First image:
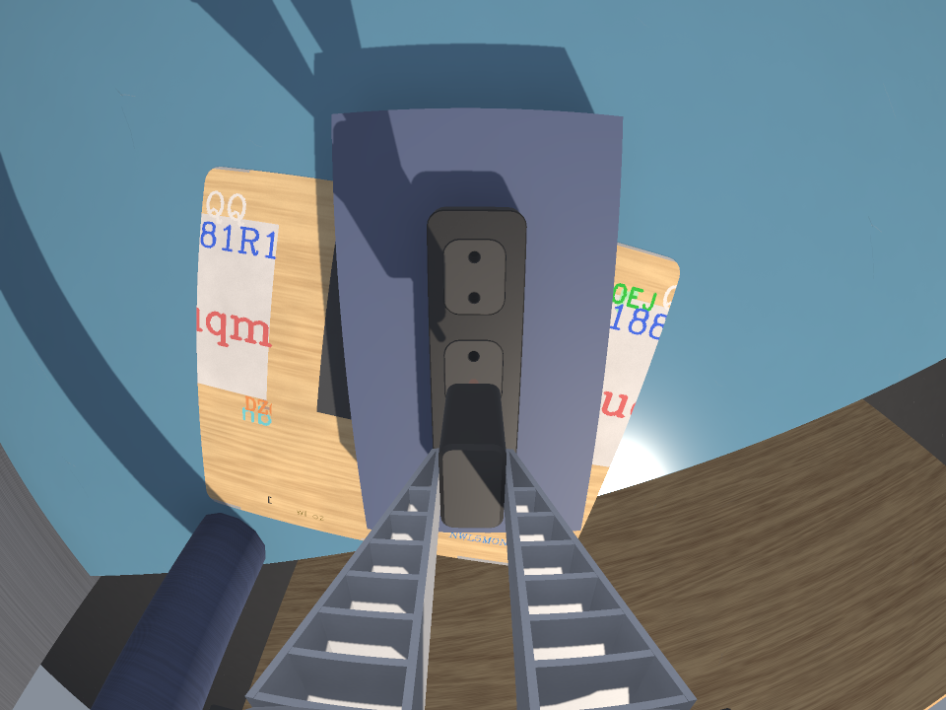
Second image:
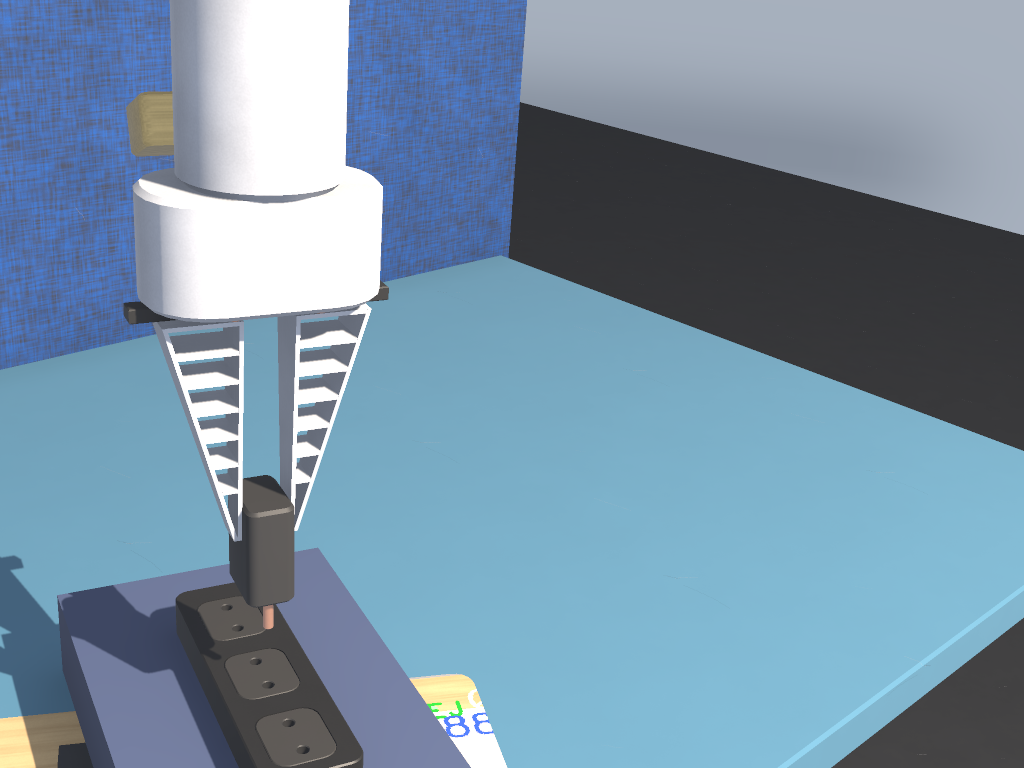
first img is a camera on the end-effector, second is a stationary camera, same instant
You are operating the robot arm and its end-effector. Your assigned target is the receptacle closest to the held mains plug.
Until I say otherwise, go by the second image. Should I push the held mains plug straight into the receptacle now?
Yes. It's lined up and straight, so guide it straight in.
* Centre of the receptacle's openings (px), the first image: [473, 374]
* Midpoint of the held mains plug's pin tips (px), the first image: [473, 403]
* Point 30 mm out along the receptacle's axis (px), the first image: [473, 402]
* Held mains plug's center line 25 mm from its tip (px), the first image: [473, 433]
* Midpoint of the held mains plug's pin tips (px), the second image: [261, 615]
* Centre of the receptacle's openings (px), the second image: [261, 672]
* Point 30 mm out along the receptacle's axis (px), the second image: [261, 616]
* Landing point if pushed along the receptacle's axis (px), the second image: [262, 672]
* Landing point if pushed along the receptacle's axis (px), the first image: [473, 374]
